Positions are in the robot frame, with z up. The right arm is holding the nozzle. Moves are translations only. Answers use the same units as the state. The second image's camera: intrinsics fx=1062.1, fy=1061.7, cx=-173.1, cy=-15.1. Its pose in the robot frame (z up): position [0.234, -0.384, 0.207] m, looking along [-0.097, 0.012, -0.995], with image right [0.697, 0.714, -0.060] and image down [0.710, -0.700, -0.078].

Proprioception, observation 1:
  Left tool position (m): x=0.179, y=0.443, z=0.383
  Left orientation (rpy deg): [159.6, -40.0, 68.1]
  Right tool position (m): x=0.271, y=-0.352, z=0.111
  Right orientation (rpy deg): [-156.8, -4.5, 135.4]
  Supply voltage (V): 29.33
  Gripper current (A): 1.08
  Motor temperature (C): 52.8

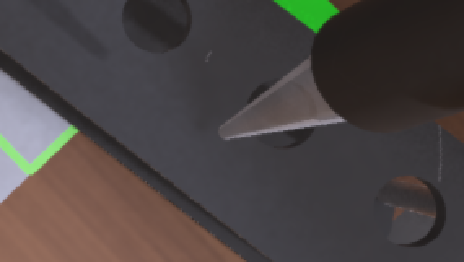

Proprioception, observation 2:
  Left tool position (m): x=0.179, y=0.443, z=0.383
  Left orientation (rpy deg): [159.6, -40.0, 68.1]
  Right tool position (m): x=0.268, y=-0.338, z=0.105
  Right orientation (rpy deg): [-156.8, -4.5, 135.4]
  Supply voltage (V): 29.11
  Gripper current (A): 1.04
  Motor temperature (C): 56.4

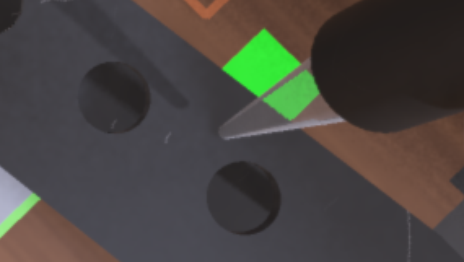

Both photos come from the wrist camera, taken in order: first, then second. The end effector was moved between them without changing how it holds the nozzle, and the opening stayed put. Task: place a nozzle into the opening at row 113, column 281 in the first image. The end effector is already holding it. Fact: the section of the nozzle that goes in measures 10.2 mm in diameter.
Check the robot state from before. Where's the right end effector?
x=0.268, y=-0.338, z=0.105
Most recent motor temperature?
56.4 C
